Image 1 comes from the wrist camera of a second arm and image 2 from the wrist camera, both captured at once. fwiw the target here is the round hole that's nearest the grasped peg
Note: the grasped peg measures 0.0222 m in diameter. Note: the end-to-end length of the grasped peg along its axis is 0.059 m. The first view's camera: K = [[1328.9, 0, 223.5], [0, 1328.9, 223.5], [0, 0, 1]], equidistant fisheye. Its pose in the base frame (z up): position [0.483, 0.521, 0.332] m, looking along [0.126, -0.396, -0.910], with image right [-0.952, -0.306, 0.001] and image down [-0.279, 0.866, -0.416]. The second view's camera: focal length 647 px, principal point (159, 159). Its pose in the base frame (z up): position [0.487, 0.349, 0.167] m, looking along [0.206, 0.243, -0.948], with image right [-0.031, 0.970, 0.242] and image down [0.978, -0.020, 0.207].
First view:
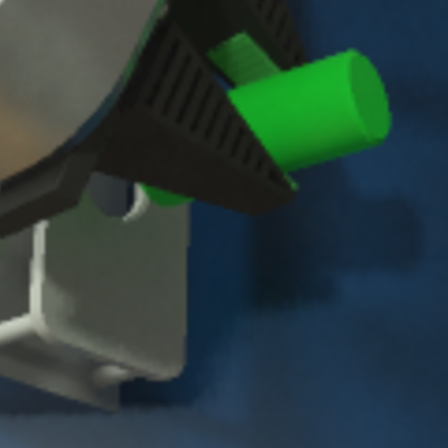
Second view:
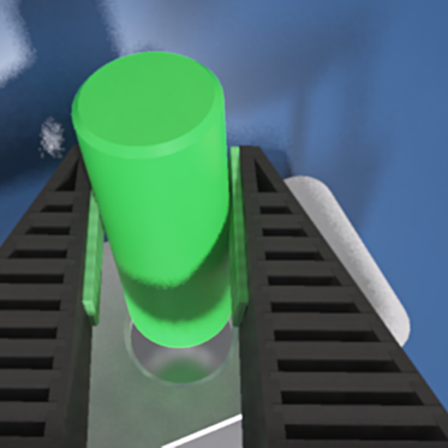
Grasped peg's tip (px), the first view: (153, 164)
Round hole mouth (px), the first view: (115, 171)
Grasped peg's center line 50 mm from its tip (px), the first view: (334, 107)
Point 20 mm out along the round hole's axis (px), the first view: (175, 147)
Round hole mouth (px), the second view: (180, 329)
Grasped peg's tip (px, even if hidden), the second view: (181, 300)
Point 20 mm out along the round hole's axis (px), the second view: (179, 293)
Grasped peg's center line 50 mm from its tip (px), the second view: (153, 138)
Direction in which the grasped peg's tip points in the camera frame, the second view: [0.11, 0.66, 0.74]
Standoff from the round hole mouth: 11.2 mm
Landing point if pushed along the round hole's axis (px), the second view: (181, 319)
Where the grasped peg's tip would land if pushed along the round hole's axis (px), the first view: (121, 178)
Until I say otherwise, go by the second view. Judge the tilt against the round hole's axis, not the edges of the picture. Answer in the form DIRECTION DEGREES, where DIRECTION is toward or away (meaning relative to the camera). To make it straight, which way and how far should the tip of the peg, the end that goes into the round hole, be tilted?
away 7.0
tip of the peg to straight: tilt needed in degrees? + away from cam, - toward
+7.0°
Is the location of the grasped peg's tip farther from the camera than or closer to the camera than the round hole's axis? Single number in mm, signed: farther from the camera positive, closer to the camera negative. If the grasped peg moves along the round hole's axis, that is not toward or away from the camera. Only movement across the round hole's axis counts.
2.2
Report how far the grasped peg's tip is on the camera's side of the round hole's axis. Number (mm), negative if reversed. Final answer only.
-2.2
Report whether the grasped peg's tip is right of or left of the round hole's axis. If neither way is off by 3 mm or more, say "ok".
ok
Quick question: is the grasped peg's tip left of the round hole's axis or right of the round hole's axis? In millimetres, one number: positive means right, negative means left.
0.2
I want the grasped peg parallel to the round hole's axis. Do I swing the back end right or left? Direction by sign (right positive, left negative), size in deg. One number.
4.1
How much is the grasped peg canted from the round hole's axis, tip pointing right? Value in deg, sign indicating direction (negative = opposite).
4.1
